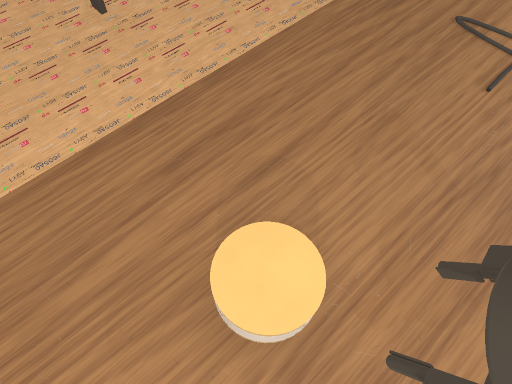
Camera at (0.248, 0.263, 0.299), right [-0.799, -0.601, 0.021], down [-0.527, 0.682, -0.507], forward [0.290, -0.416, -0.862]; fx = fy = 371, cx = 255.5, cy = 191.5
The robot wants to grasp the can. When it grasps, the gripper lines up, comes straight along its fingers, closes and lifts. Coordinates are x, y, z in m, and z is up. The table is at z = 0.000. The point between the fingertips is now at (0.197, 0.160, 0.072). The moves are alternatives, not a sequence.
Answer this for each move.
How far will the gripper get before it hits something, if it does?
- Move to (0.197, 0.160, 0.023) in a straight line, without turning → All the way
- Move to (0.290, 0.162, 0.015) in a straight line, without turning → About 0.066 m
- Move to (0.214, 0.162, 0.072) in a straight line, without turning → All the way
